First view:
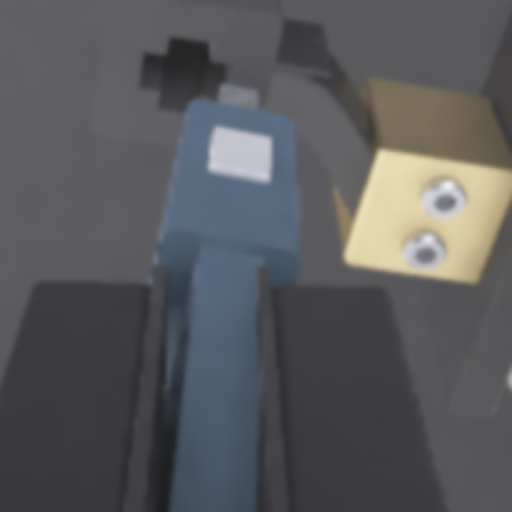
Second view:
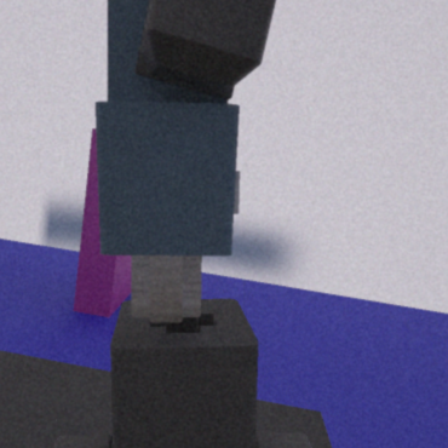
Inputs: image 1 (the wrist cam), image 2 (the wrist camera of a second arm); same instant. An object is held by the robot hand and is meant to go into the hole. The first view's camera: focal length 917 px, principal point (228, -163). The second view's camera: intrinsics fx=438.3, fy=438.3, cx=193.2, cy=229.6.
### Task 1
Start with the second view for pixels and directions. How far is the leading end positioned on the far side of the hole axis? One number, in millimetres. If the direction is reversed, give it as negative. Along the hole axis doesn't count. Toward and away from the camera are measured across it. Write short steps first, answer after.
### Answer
The second view: leading end at (166, 312), hole at (182, 319)
The first view: leading end at (232, 119), hole at (184, 76)
Let g be the gap along the axis, d the offset away from the second view's camera, and s the offset to the right in the second view
s ≈ -1.8 mm
In the second view it looks 0.7 mm out along the axis: 0.93 g + 0.36 d + 0.01 s = 0.7
In the first view it looks 4.5 mm across the axis (right is positive): -0.99 d + 0.11 s = 4.5
Solving: g = 2.6 mm, d = -4.7 mm
Answer: -4.7
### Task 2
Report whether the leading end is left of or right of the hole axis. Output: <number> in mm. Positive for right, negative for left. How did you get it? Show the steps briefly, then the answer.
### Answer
Leading end at (166, 312), hole at (182, 319)
Gap along the axis ≈ 2.6 mm
Pushed straight in, it lands at (166, 335)
Its miss has a component of 15.7 px left
Scale that way ≈ 8.77 px/mm
Offset = 15.7 / 8.77 = 1.8 mm
Answer: -1.8
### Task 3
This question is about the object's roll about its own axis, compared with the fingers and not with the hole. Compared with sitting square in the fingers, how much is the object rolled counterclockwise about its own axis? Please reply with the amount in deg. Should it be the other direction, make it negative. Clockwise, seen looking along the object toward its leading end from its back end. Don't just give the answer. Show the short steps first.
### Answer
Across its leading end, its midline runs from (132, 312) to (200, 313)
Square in the fingers, that would run from (132, 314) to (199, 311)
So it's rolled about 10° clockwise
Answer: -10
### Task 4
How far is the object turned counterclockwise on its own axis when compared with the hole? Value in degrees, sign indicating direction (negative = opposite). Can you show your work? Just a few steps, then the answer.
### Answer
Across its leading end, its midline runs from (132, 312) to (200, 313)
Matched to the hole, that would run from (132, 313) to (200, 312)
So it's rolled about 2° clockwise
Answer: -2
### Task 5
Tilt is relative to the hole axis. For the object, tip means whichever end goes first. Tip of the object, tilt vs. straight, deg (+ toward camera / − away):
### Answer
4°
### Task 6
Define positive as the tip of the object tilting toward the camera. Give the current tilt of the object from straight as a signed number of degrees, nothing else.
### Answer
4
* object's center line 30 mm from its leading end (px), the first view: (204, 443)
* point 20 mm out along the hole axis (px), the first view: (172, 249)
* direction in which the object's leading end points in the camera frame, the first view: [0.06, -0.34, 0.94]
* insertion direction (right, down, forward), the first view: [0.00, -0.36, 0.93]
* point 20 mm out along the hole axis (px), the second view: (182, 149)
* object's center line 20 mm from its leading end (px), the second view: (168, 124)
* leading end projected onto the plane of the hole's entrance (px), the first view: (232, 100)
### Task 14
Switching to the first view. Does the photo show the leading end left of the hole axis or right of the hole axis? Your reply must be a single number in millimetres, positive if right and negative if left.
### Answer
4.4
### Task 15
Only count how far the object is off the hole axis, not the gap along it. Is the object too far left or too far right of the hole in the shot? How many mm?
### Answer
Right, 4.4 mm
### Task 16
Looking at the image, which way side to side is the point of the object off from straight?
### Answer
Right
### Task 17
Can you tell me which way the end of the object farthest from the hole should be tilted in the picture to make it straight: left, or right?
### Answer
Right
